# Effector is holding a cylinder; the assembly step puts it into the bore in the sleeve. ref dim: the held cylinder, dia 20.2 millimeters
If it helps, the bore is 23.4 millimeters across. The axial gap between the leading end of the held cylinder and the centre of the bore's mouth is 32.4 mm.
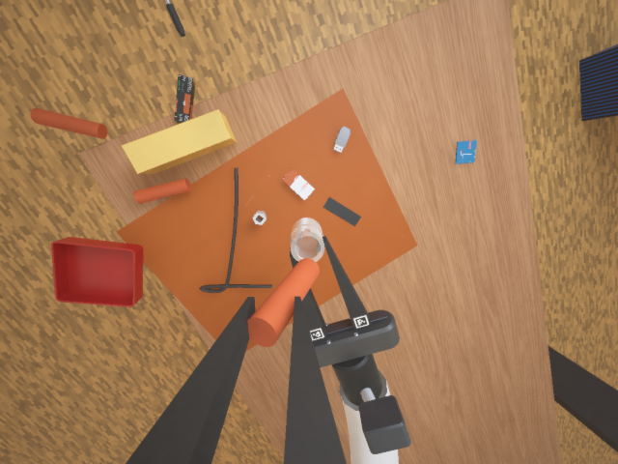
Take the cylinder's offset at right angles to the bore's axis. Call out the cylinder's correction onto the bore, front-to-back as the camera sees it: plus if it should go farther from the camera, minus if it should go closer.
-7.3 mm

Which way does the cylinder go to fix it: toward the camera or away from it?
Toward the camera, 7.3 mm.

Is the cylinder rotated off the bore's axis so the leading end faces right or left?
Right

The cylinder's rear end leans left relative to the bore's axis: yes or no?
Yes

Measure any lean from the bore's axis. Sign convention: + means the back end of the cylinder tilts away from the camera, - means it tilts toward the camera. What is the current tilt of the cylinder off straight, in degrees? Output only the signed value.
+4

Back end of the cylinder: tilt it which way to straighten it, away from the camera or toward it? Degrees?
Toward the camera, 4°
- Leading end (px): (308, 268)
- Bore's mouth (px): (307, 248)
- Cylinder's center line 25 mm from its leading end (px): (297, 283)
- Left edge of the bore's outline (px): (295, 248)
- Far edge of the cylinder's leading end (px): (309, 279)
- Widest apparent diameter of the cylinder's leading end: 24 px
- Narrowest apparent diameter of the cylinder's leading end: 19 px
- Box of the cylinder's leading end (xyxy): [297, 258, 319, 279]
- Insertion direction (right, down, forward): [-0.03, -0.26, 0.96]
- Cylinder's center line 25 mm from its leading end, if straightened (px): (309, 282)
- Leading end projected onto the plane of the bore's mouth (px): (307, 255)
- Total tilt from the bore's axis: 22°
